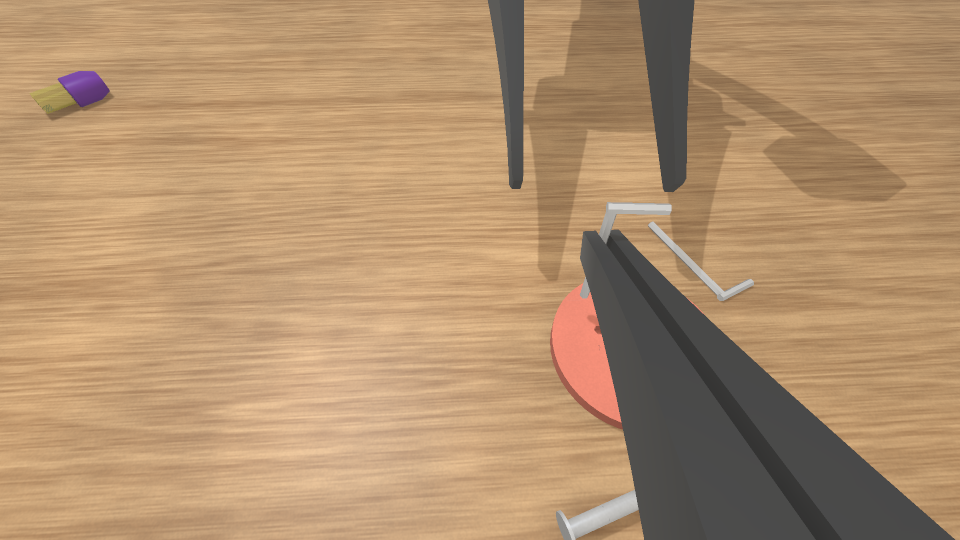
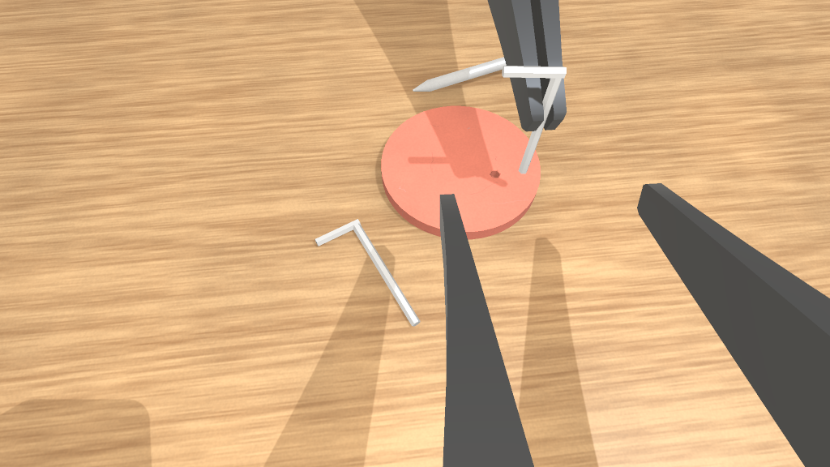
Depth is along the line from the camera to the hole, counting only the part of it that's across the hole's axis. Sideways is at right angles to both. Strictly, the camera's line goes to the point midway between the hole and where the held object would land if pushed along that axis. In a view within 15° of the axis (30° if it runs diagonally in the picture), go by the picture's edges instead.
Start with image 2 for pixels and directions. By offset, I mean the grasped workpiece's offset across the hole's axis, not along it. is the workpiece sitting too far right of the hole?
yes

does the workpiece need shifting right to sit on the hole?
no

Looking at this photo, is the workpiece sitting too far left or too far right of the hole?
It's sitting too far right.

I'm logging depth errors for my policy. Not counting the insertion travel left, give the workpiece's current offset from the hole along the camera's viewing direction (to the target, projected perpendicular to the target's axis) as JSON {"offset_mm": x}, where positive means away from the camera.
{"offset_mm": -4.5}

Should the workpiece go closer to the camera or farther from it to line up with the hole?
Farther

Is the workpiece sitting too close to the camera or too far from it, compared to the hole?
Too close
